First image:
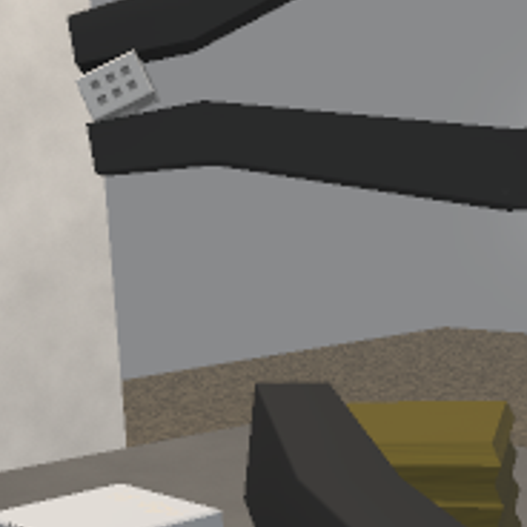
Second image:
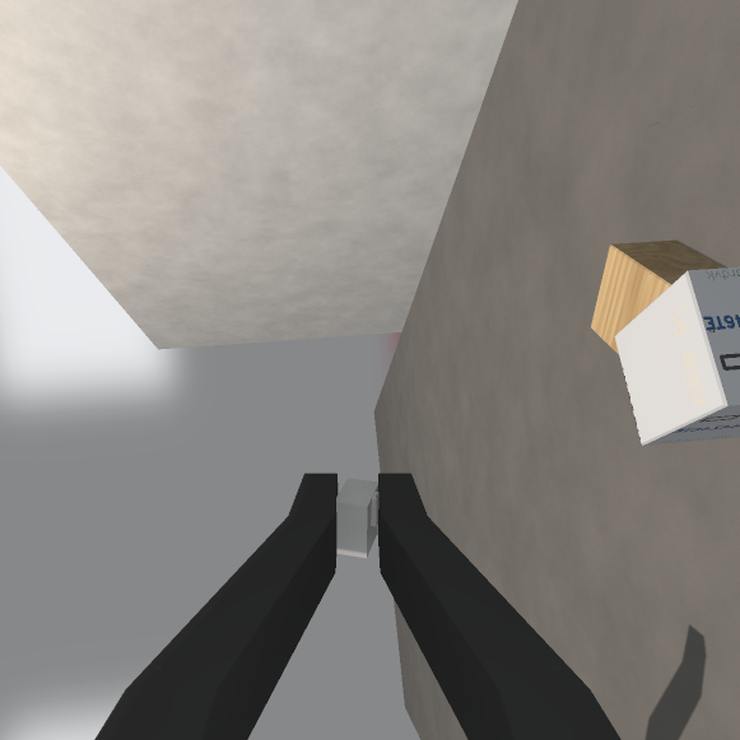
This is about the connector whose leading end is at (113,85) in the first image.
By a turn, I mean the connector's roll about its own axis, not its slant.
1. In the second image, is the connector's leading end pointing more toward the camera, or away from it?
away

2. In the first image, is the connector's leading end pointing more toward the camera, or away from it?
toward

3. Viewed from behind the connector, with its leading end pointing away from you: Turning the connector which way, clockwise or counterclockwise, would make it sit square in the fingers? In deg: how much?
counterclockwise, 15 degrees

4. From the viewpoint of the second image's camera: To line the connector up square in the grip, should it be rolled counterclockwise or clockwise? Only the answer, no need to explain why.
counterclockwise

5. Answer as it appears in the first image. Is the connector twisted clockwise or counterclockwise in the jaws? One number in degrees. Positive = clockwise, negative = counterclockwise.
-15
